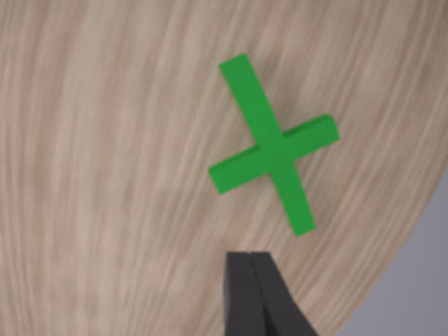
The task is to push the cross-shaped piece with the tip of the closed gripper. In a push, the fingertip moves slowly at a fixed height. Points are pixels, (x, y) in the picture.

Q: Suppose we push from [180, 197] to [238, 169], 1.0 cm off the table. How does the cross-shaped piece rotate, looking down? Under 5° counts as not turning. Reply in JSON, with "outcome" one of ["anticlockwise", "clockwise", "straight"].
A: {"outcome": "straight"}
